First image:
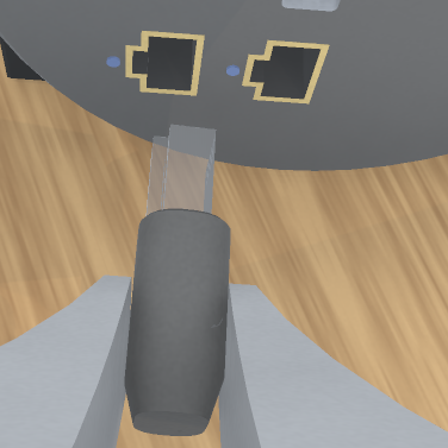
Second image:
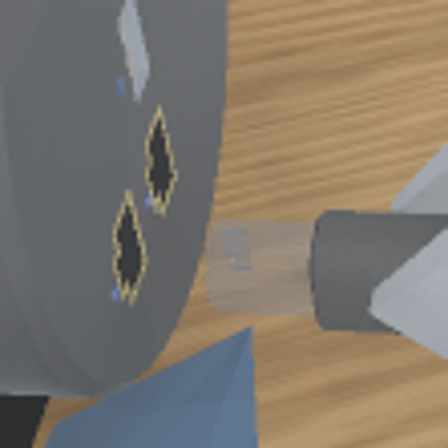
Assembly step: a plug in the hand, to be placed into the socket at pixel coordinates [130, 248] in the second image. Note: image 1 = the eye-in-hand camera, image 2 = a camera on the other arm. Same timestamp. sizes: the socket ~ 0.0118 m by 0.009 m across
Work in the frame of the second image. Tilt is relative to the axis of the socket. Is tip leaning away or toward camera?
away
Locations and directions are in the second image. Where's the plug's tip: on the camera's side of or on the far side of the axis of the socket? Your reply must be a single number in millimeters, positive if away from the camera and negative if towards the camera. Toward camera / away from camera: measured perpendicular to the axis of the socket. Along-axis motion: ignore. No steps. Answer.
7.0
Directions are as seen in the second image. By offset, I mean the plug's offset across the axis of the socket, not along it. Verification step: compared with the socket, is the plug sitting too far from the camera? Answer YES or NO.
YES
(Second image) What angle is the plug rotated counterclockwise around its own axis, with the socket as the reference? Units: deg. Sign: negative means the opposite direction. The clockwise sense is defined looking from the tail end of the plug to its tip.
-2
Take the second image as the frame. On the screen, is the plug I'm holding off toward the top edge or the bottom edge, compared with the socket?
bottom
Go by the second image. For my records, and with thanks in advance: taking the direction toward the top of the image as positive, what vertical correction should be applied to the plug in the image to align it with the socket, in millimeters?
+1.9 mm
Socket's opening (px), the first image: (170, 64)
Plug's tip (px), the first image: (188, 148)
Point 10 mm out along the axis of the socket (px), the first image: (167, 122)
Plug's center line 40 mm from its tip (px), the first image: (171, 403)
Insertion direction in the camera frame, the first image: [0.04, -0.93, 0.36]
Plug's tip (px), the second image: (215, 265)
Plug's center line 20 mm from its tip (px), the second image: (357, 271)
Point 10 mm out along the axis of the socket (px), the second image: (202, 250)
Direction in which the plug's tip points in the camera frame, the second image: [-0.99, -0.04, 0.13]
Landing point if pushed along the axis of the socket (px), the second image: (144, 262)
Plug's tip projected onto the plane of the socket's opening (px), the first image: (191, 92)
